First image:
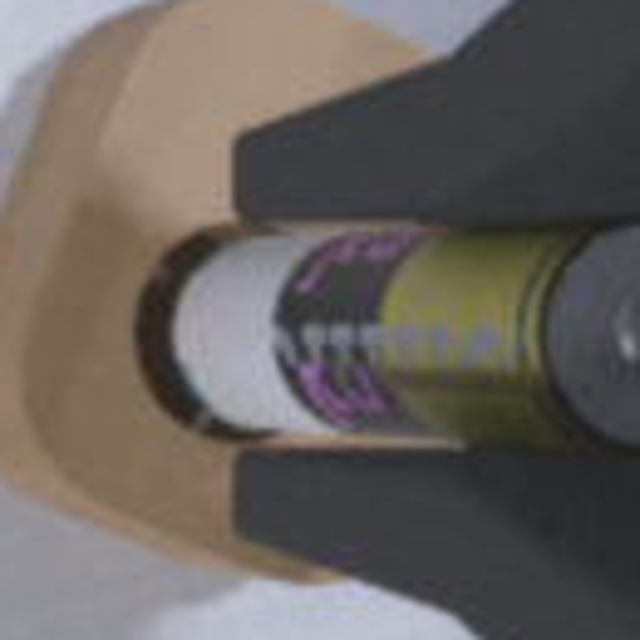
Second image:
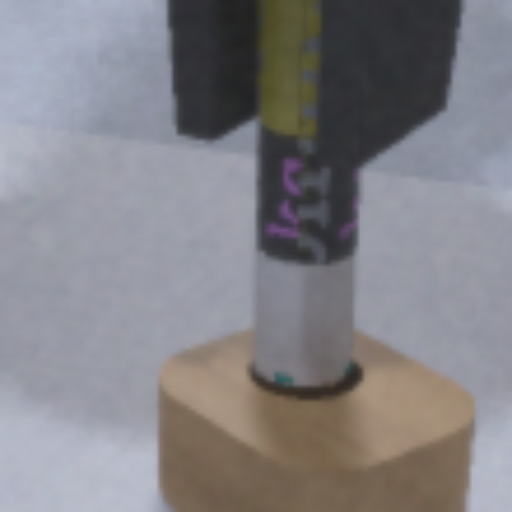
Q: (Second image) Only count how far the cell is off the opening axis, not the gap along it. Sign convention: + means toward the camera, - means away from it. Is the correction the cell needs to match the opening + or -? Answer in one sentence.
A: The correction is -.
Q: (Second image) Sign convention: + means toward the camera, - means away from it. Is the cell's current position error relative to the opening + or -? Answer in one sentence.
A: The error is +.
